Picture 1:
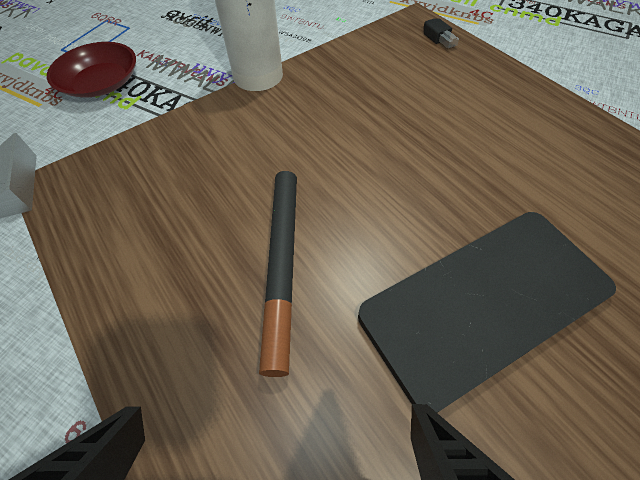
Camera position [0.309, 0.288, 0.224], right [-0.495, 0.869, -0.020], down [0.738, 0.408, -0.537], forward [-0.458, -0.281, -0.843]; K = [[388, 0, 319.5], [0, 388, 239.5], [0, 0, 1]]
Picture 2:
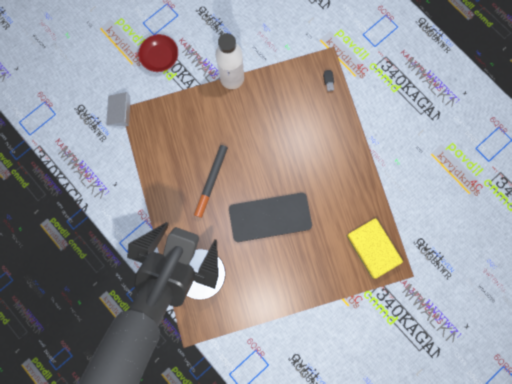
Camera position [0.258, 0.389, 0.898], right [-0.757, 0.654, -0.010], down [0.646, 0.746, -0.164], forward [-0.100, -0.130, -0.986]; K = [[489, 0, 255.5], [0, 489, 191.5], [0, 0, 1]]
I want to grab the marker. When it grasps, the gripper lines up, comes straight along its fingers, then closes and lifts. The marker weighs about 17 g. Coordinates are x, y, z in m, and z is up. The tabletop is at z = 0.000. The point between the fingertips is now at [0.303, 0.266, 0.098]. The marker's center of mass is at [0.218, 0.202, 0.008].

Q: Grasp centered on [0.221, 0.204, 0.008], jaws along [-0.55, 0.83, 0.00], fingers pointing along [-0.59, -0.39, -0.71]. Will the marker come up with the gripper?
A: Yes
